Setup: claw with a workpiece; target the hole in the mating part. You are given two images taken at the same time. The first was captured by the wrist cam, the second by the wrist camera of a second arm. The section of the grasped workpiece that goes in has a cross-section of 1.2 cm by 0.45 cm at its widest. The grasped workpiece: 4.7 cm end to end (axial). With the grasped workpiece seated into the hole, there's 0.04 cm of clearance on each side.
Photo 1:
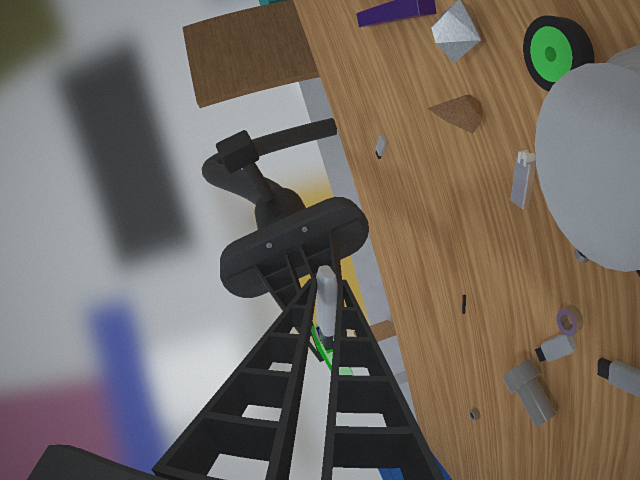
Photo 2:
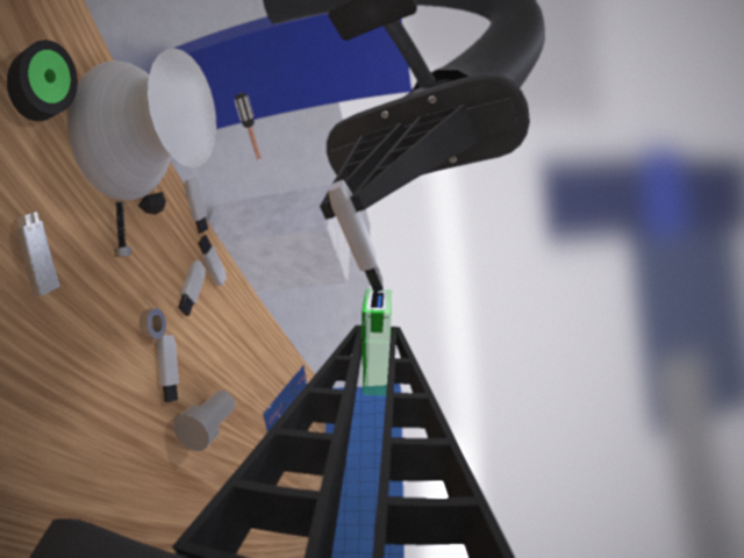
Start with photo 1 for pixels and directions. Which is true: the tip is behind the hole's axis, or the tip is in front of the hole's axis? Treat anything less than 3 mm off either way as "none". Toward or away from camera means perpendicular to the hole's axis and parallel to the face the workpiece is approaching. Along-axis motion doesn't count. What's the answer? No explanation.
In front

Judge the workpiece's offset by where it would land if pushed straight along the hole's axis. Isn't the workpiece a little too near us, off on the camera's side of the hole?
Yes

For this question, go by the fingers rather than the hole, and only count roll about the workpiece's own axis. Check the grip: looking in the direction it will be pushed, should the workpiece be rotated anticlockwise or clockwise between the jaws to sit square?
It should be rotated clockwise between the jaws.

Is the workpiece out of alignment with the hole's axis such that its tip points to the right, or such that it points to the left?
Left

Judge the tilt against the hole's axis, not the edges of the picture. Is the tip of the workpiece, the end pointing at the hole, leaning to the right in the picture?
No
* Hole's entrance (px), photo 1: [322, 332]
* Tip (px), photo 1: [326, 343]
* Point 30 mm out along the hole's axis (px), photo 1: [303, 296]
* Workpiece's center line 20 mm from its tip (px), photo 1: [326, 315]
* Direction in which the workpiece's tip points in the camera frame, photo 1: [0.00, 0.91, 0.42]
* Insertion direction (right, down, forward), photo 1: [0.35, 0.81, 0.47]
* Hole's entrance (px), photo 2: [377, 300]
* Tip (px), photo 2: [378, 285]
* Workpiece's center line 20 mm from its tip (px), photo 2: [361, 245]
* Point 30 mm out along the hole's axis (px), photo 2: [377, 231]
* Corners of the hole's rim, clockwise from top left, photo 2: [372, 292], [384, 292], [383, 308], [369, 308]
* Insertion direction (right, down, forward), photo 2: [0.00, 0.88, 0.47]
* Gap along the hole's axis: 1.0 mm
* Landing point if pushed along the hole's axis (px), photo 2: [378, 287]
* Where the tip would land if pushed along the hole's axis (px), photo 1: [326, 344]

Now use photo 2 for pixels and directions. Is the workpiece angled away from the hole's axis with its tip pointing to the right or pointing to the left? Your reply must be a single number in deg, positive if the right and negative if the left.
21

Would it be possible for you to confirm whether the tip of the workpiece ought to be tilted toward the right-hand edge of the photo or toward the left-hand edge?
It ought to be tilted toward the left-hand edge.
